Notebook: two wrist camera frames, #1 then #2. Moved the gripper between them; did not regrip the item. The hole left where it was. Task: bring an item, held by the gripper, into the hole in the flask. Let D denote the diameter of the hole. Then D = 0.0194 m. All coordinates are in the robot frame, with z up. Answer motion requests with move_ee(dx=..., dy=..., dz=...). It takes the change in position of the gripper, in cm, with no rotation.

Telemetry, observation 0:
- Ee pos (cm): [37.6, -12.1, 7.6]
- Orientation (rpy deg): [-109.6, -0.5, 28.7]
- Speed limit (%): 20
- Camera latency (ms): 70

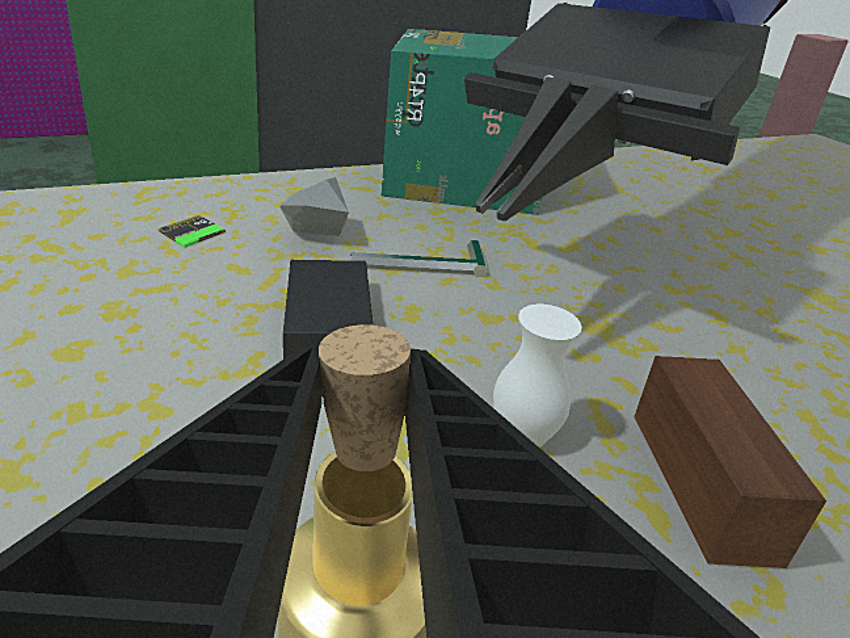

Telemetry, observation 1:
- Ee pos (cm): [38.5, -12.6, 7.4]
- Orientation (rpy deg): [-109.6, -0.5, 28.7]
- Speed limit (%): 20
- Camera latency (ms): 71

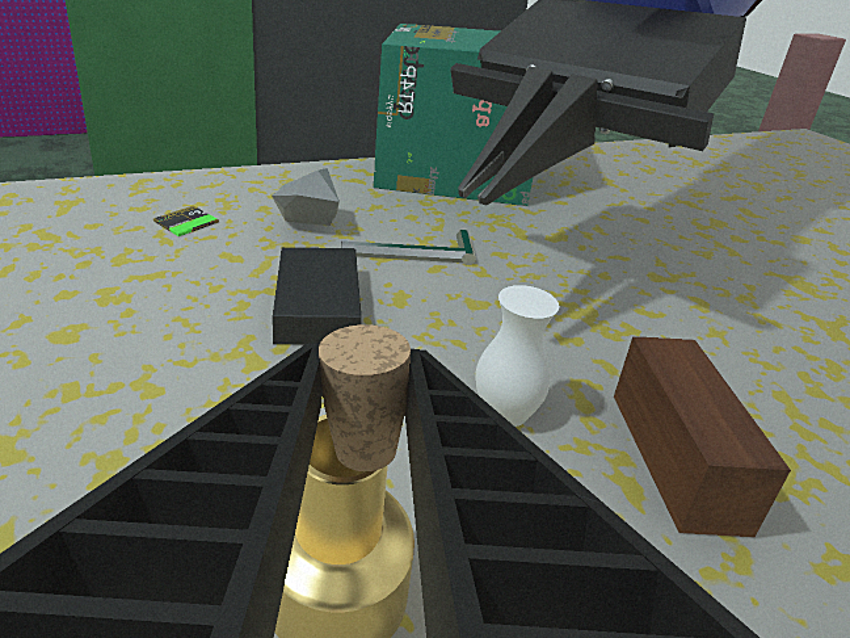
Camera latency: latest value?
71 ms
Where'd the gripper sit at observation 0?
[37.6, -12.1, 7.6]
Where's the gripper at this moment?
[38.5, -12.6, 7.4]
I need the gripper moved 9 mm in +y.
move_ee(dx=0.0, dy=0.9, dz=0.0)
